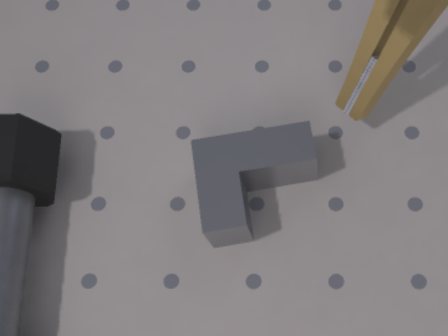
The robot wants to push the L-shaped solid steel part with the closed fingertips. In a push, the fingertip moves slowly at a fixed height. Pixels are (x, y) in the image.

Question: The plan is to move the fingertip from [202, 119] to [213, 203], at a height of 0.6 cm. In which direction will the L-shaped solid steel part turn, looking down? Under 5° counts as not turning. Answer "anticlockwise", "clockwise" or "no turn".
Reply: anticlockwise

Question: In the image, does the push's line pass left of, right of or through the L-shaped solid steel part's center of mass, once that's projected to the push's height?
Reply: Left of it

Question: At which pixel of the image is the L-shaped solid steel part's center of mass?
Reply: [247, 176]
